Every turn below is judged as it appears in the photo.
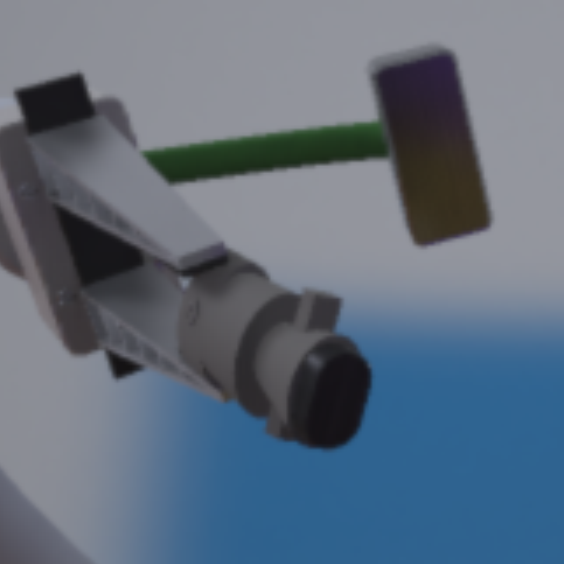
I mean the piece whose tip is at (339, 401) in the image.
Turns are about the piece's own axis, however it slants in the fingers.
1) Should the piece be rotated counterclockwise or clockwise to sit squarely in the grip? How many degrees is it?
Counterclockwise, 32°
